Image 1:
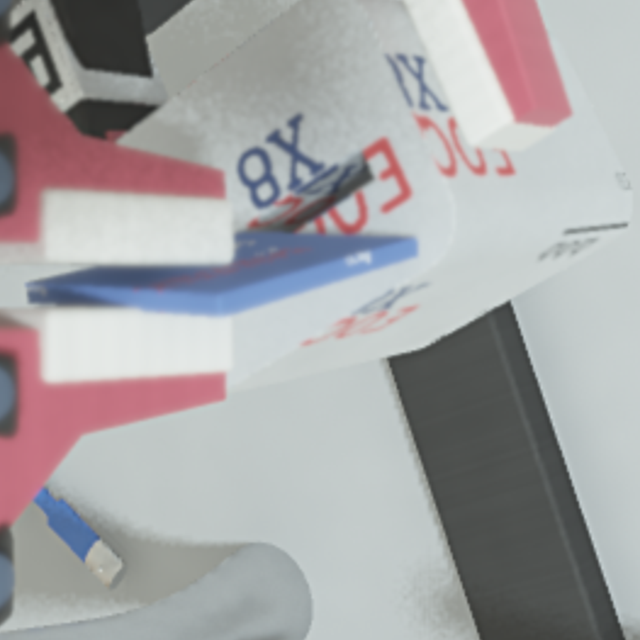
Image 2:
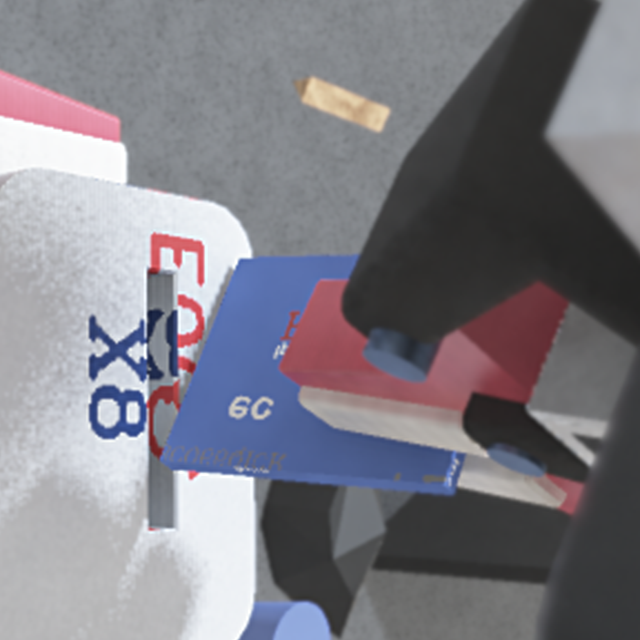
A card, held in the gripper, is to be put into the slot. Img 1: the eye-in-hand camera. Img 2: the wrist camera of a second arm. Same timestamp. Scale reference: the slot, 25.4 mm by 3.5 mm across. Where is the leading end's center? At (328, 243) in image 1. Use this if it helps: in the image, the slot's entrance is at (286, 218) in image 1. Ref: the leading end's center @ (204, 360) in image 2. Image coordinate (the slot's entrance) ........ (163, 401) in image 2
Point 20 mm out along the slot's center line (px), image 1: (162, 226)
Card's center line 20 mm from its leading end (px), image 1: (207, 275)
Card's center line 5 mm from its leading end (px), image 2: (243, 361)
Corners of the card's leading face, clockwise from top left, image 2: (237, 257), (248, 268), (169, 469), (157, 460)
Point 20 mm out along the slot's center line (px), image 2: (320, 397)
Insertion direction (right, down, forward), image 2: [-0.82, -0.01, 0.58]
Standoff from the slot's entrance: 0.6 mm
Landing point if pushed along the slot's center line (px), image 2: (200, 360)
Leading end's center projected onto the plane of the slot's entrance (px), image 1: (331, 243)
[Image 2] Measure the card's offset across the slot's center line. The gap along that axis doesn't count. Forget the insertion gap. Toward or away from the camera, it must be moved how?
Toward the camera
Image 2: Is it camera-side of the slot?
No.
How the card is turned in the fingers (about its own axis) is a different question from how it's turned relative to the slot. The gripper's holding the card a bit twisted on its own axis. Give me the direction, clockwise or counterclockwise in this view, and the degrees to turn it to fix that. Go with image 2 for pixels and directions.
Counterclockwise, 3°
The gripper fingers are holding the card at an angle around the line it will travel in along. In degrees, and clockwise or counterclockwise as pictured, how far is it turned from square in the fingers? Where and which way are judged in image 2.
3 degrees, clockwise
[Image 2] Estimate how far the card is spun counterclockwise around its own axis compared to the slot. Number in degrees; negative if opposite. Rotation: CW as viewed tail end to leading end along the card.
-29
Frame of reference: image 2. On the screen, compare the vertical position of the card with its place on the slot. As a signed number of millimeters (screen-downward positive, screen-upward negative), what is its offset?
-3.9 mm
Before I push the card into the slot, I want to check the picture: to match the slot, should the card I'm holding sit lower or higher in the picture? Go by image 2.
lower
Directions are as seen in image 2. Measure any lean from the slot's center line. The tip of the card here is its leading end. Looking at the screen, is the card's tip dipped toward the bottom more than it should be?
No
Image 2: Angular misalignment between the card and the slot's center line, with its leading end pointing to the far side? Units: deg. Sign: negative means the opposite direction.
-5
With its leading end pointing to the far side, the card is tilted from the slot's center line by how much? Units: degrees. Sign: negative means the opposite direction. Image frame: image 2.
-5
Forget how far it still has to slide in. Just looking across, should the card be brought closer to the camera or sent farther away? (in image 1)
farther away
